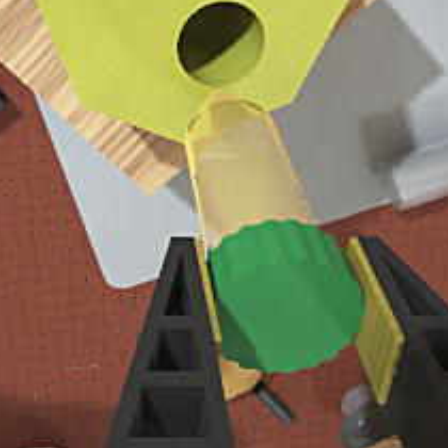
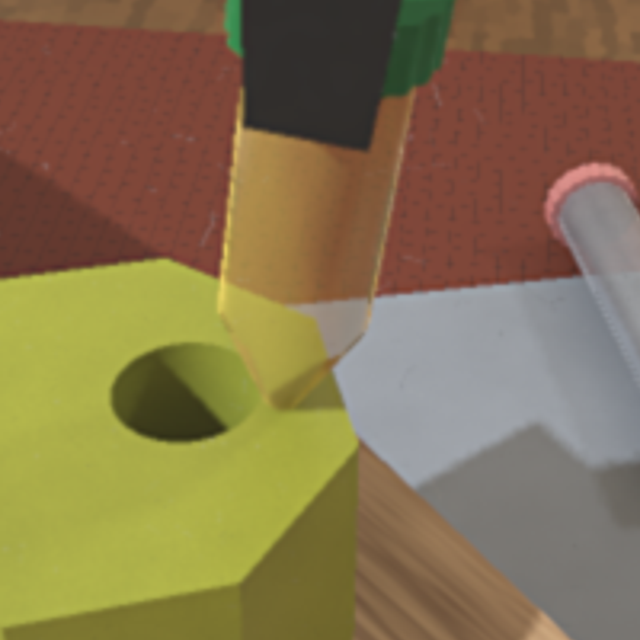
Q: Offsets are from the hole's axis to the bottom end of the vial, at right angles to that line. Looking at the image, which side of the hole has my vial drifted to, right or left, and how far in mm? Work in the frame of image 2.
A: Right, 16.2 mm
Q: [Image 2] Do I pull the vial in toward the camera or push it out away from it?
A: Push it out away from the camera, 3.8 mm.
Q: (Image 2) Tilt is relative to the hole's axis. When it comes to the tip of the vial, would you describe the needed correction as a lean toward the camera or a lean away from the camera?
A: Toward
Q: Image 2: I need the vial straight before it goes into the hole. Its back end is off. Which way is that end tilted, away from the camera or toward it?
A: Toward the camera.
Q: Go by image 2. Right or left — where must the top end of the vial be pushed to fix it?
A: It must be pushed to the left.
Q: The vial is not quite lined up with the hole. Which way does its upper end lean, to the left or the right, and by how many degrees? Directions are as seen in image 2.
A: To the right, 6°
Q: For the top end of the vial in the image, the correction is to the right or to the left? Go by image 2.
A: left
